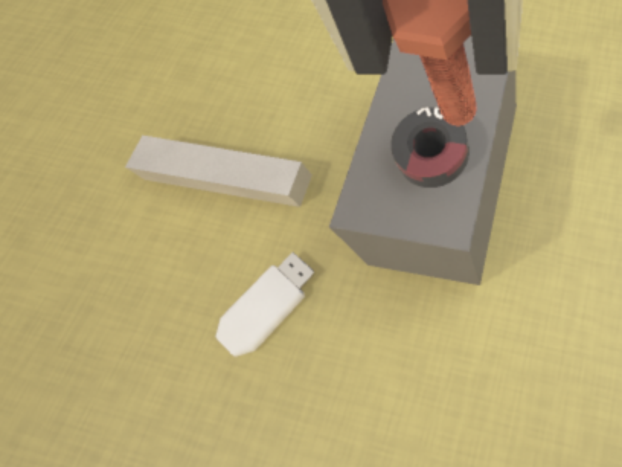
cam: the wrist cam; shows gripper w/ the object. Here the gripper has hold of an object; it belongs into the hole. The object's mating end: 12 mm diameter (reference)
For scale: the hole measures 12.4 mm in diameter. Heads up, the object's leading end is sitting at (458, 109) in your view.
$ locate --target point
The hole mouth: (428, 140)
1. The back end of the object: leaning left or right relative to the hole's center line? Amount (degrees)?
2° left
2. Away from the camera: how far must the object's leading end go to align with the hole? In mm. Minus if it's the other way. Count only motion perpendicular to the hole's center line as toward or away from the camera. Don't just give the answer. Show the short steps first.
Tip at (458, 109), hole at (428, 140)
Gap along the axis ≈ 26.4 mm
Pushed straight in, it lands at (465, 142)
Its miss has a component of 11.8 px closer to the camera
Scale that way ≈ 2.47 px/mm
Offset = 11.8 / 2.47 = 4.8 mm
Answer: 4.8
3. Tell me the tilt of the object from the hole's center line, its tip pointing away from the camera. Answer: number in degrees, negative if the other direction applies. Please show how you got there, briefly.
Tip at (458, 109)
50 mm back along its center line: (439, 40)
If it were straight, that would be at (439, 17)
The difference has a component of 21.1 px closer to the camera
At about 3.27 px/mm, that's 21.1 / 3.27 = 6.5 mm
Its back end leans asin(6.5 / 50) = 7° that way, so its tip points farther from the camera
Answer: 7
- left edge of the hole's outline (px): (412, 145)
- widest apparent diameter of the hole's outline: 34 px
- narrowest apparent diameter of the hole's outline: 30 px
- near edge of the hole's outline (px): (432, 155)
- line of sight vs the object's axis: 21°
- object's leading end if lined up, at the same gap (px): (417, 107)
